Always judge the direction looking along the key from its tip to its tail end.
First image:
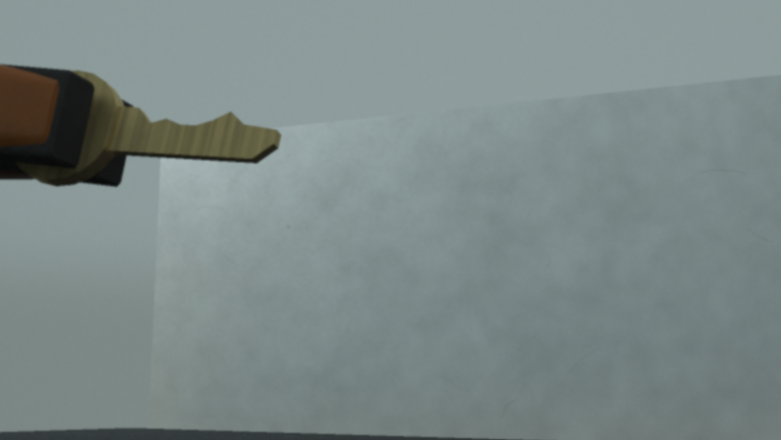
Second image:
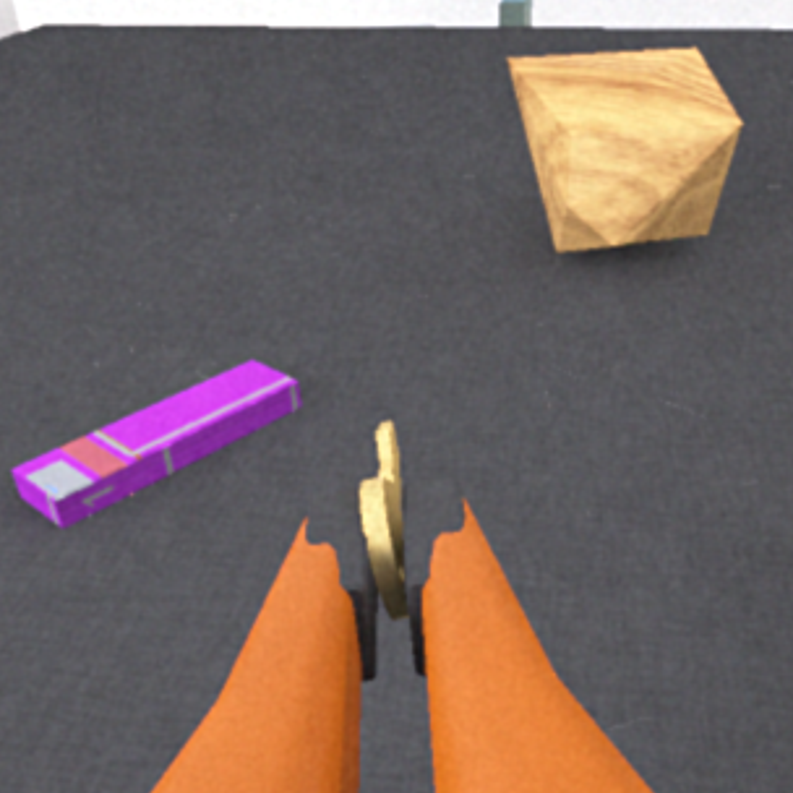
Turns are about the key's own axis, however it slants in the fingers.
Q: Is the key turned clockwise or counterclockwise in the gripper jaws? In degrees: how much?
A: Clockwise, 9 degrees

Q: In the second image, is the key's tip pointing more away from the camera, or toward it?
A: Away
